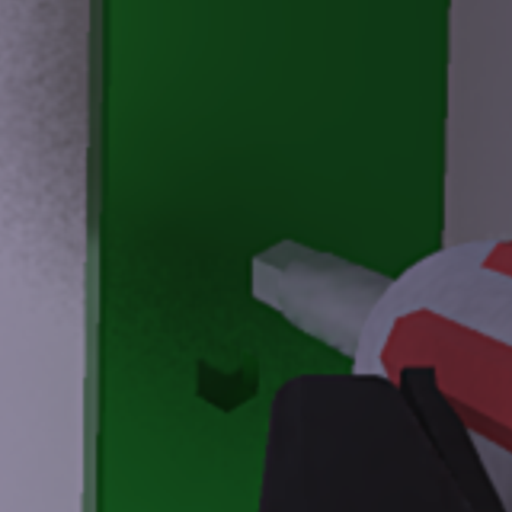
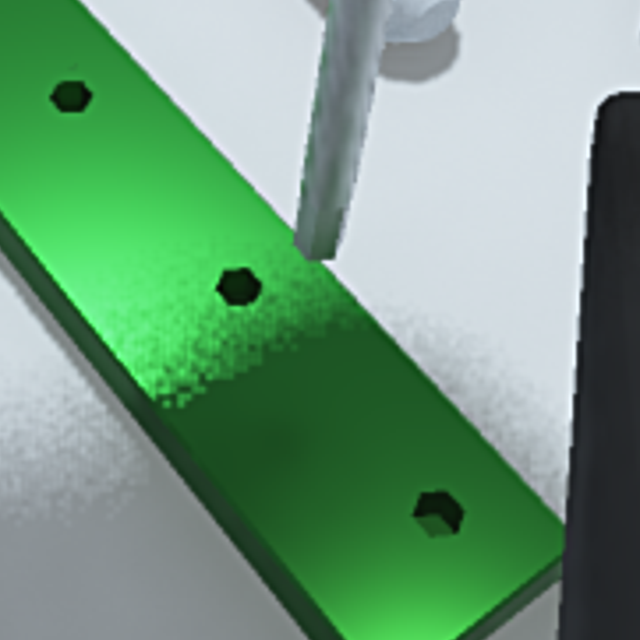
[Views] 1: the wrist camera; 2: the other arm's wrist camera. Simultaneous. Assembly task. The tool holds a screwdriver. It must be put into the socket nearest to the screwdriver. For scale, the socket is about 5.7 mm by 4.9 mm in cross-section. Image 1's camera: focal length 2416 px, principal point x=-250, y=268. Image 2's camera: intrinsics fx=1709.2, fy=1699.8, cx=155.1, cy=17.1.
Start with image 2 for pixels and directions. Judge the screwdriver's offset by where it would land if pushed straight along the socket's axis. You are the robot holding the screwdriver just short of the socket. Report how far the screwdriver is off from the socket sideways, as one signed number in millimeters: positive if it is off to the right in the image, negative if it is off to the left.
+7.7 mm
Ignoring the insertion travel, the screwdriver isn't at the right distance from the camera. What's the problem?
It's too close to the camera.
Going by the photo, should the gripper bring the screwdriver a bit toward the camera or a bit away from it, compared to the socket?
A bit away from the camera, 6.9 mm.
